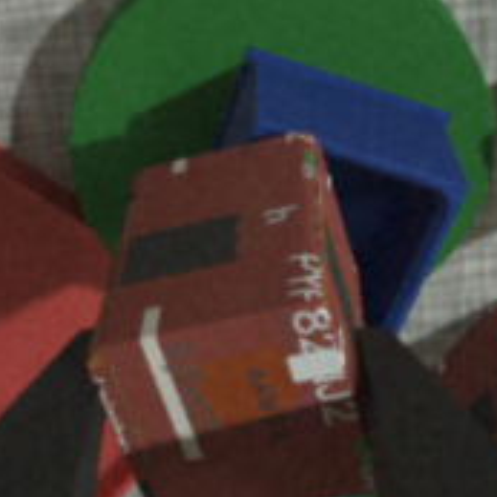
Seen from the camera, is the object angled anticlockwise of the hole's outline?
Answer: Yes
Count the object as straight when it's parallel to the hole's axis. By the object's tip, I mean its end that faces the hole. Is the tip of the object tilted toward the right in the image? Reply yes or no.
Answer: yes
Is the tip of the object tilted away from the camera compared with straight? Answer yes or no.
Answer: no
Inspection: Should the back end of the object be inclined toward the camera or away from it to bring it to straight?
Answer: The back end should be inclined 2° toward the camera.
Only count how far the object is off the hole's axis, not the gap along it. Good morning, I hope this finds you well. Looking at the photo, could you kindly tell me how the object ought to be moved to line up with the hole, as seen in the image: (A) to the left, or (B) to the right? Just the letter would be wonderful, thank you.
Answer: B
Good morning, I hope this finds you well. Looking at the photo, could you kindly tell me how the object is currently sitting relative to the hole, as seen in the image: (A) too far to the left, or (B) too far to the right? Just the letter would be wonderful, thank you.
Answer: A
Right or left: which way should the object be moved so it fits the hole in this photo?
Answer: right
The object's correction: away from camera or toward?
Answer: Away from the camera.
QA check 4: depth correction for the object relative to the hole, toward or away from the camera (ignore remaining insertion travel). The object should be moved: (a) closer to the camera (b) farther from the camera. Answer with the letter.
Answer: b
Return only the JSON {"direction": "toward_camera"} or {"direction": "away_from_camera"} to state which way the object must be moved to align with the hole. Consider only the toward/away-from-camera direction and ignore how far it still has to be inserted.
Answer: {"direction": "away_from_camera"}
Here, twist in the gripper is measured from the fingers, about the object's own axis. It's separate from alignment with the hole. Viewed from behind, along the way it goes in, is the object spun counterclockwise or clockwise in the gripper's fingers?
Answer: counterclockwise
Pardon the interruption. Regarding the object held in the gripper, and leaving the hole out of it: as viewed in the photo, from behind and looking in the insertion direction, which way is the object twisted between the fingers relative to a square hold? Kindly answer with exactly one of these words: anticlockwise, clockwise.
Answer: anticlockwise
